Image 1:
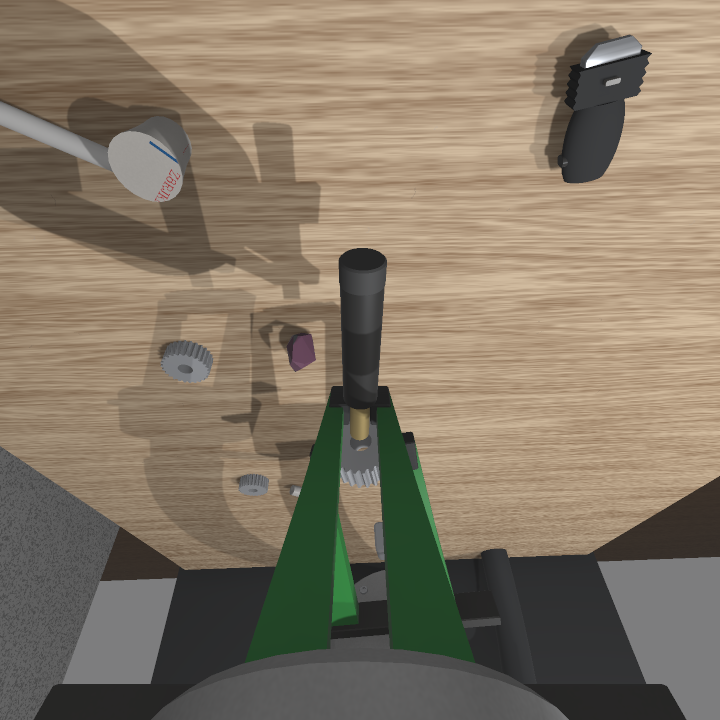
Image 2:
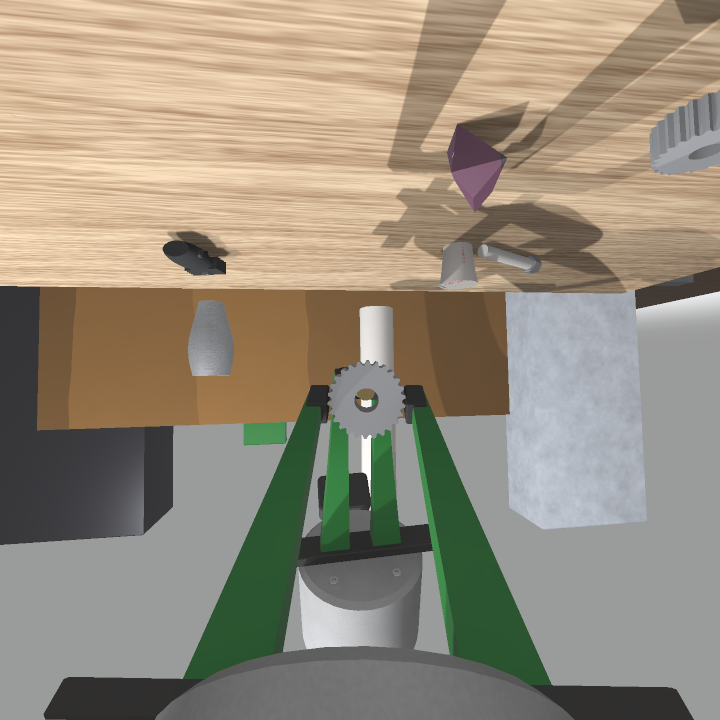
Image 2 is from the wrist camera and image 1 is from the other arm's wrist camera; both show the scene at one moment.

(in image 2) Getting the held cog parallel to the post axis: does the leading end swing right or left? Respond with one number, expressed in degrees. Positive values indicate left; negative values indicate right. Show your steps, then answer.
Leading end at (366, 396)
10 mm back along its center line: (366, 399)
If it were straight, that would be at (370, 399)
The difference has a component of 4.0 px left
At about 2.36 px/mm, that's 4.0 / 2.36 = 1.7 mm
Its tail end leans asin(1.7 / 10) = 10° that way, so its leading end points right
Final answer: 10

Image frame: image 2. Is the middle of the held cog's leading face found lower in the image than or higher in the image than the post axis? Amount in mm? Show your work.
Leading end at (366, 396), post at (365, 391)
Gap along the axis ≈ 5.0 mm
Pushed straight on, it lands at (364, 394)
Its miss has a component of 3.2 px down in the image
Scale that way ≈ 2.18 px/mm
Offset = 3.2 / 2.18 = 1.5 mm
Final answer: Lower, 1.5 mm
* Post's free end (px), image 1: (359, 432)
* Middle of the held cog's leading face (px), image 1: (360, 441)
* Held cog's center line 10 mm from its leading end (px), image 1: (364, 453)
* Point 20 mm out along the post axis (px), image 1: (359, 456)
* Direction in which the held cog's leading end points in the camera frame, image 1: [-0.16, -0.71, -0.69]
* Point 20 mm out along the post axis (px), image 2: (374, 397)
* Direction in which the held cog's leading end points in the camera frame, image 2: [0.02, -0.04, 1.00]
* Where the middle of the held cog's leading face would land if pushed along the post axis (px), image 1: (360, 434)
